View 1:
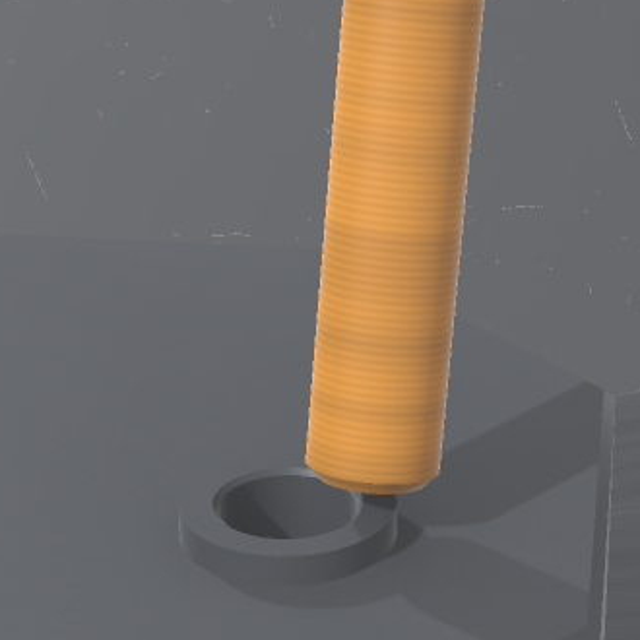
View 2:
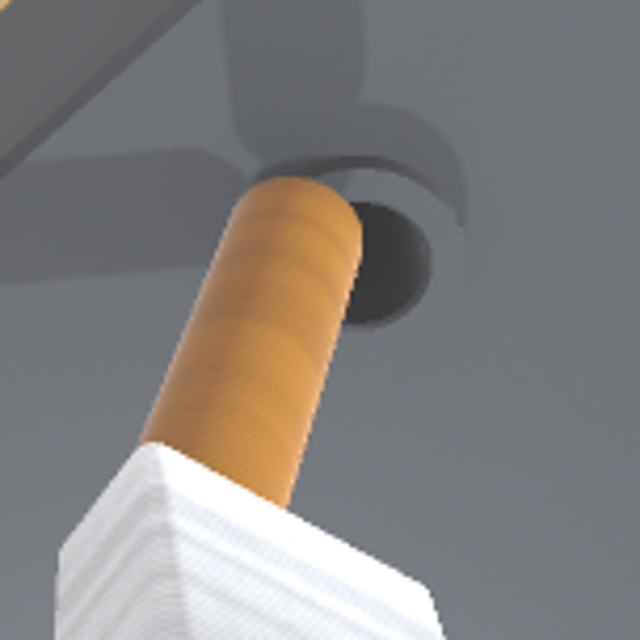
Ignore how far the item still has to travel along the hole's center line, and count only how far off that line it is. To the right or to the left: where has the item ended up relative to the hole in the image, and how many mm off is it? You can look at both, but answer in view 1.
To the right, 6.5 mm
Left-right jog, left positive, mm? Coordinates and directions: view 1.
6.5 mm
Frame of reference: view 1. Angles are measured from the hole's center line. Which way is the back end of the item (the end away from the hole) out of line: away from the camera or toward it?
Away from the camera
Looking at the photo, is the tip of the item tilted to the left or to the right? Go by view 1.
To the left.
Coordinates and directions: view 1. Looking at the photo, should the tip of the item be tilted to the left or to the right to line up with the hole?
To the right.
